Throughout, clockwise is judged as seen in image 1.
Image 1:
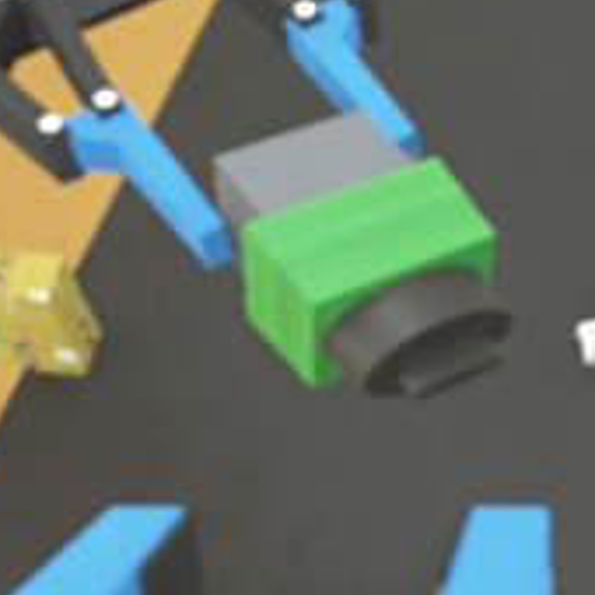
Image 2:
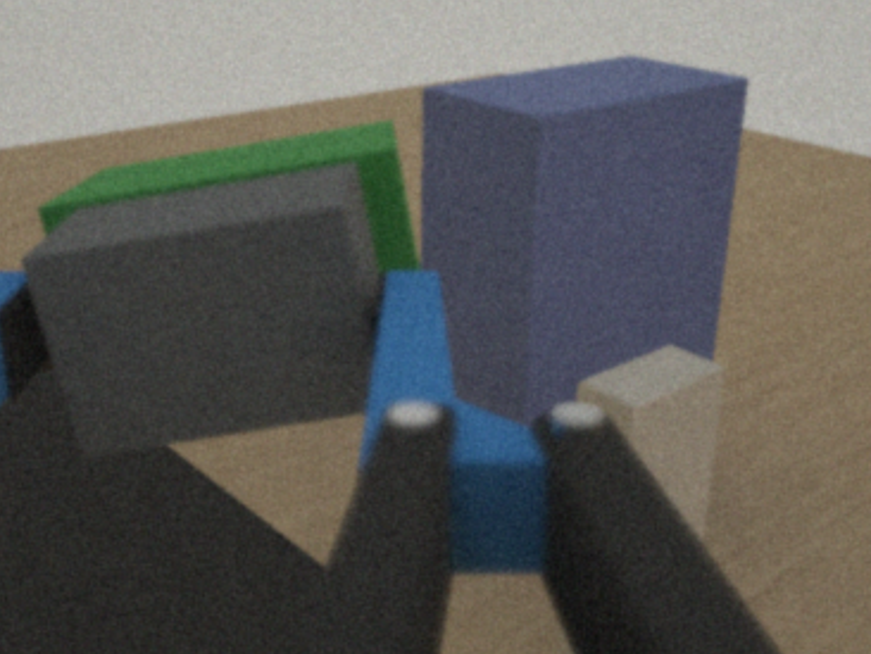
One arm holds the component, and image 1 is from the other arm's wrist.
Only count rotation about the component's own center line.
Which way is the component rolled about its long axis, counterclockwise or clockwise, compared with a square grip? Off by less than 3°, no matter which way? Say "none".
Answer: Clockwise
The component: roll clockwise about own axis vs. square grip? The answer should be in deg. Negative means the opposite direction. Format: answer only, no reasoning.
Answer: 9.5
